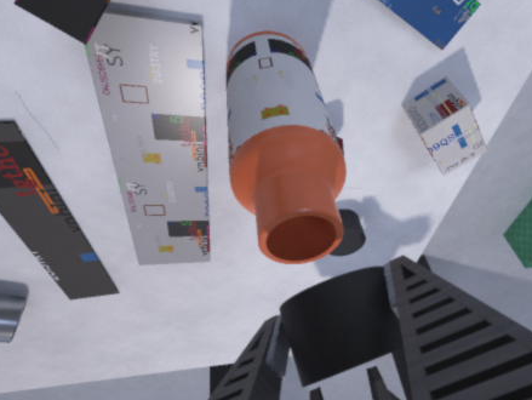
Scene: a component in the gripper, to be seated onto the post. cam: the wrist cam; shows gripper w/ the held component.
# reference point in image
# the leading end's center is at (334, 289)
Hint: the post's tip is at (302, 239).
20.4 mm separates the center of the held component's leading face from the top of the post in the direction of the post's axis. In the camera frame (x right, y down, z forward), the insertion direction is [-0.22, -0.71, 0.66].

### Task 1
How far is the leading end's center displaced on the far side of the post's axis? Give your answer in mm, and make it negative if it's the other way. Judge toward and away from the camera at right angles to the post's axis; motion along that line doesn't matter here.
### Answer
-2

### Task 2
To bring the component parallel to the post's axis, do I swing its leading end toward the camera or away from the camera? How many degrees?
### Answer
away, 20°

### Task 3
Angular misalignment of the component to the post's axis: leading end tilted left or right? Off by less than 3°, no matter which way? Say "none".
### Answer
left

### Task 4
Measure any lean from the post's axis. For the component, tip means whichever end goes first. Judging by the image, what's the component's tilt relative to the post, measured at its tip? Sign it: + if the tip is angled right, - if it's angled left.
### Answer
-7°
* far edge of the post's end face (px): (307, 262)
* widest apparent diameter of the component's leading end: 116 px
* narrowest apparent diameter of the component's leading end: 21 px
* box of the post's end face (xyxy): [260, 211, 342, 264]
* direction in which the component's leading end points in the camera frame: [-0.35, -0.86, 0.36]
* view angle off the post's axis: 52°
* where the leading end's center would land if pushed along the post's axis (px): (320, 231)
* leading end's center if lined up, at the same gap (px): (313, 298)
